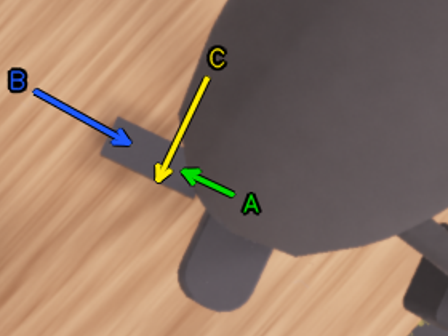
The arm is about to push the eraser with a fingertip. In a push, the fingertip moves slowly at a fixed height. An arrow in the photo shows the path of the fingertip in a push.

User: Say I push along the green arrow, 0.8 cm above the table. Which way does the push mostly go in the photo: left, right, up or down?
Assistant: left

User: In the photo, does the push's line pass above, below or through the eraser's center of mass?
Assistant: Through it

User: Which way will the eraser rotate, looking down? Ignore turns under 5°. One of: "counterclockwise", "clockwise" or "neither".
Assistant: neither
